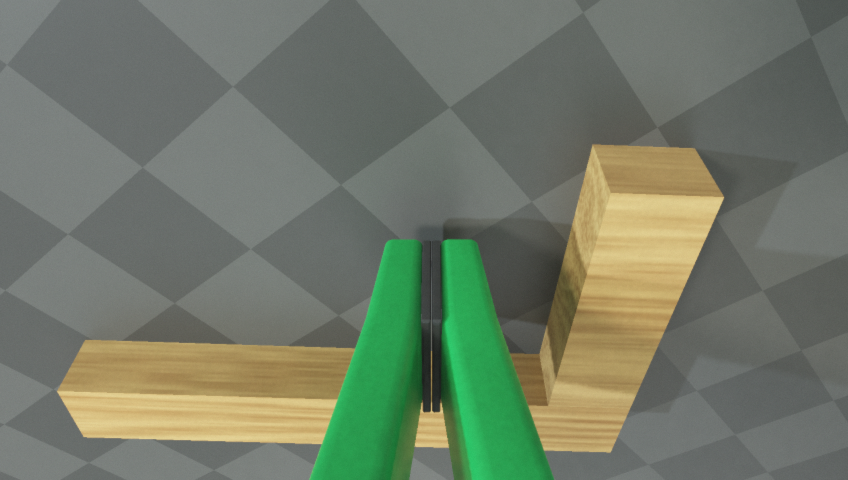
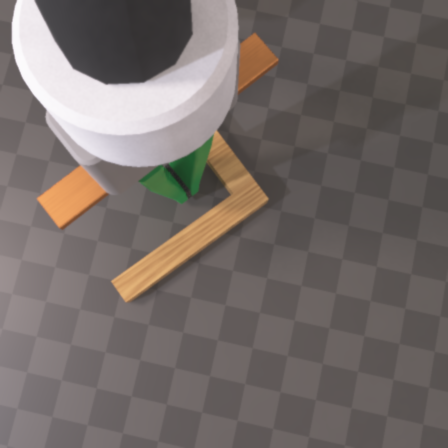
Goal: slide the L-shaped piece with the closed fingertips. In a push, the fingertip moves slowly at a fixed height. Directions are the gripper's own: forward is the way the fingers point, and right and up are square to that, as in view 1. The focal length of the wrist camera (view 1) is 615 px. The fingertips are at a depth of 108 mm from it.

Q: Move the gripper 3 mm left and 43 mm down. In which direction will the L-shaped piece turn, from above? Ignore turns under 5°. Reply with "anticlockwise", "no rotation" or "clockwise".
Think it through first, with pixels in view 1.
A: The push goes from [431, 288] to [417, 426].
In view 1, it goes mostly down.
The center of mass is at [424, 367]. Projected to the push's height, it's at [424, 372].
The push's line passes through the center of mass.
Pushing down, through the center of mass, slides it with almost no turn.
Answer: no rotation

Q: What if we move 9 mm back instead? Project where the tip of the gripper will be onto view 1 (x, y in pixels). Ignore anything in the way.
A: [431, 325]
